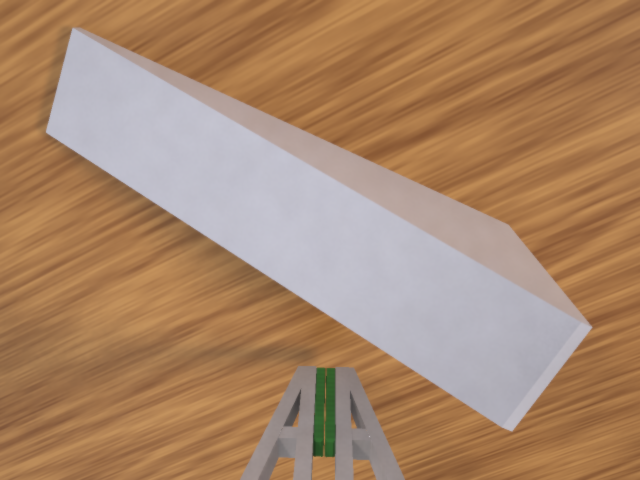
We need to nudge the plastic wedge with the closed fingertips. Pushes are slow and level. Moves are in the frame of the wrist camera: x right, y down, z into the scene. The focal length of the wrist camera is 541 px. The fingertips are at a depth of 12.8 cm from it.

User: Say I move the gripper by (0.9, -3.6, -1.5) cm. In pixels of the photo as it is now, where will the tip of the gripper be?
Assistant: (371, 220)

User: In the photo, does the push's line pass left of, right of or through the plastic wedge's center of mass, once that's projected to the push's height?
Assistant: Right of it

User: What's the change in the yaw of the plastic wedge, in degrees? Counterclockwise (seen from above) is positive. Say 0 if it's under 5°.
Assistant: 20

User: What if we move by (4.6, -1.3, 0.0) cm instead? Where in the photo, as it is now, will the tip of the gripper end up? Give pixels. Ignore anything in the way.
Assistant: (522, 320)
